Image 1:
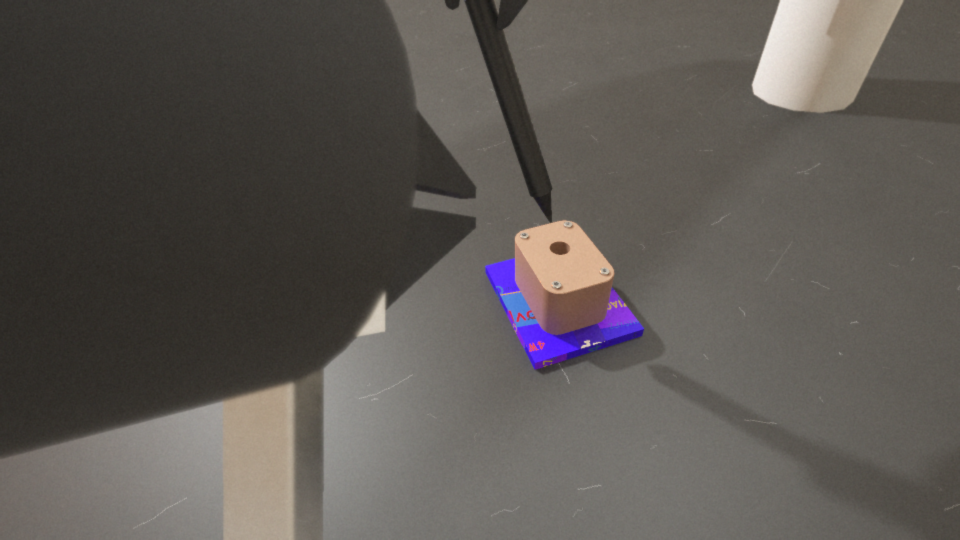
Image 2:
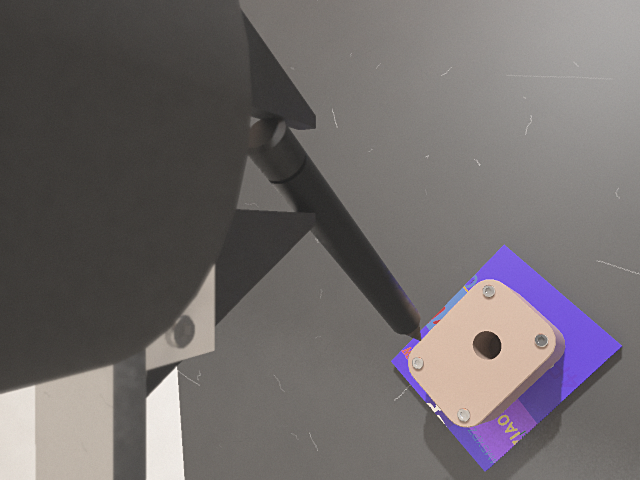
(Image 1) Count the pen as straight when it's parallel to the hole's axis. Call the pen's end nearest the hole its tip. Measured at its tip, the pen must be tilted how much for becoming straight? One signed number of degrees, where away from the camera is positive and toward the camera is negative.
+7°

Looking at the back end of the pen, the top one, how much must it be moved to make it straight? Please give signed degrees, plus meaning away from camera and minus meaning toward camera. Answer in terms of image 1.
-7°

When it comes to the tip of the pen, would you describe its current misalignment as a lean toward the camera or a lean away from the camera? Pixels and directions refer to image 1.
Toward

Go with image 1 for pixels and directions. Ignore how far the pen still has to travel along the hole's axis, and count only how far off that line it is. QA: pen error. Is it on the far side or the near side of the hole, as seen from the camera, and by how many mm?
Near side, 14.7 mm

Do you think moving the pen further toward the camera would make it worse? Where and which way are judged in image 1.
Yes

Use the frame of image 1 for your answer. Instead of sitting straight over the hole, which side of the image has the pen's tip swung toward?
Right

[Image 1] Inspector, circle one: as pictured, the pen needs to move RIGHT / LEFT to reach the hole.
Right

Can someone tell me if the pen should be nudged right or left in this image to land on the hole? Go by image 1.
It should be nudged right.
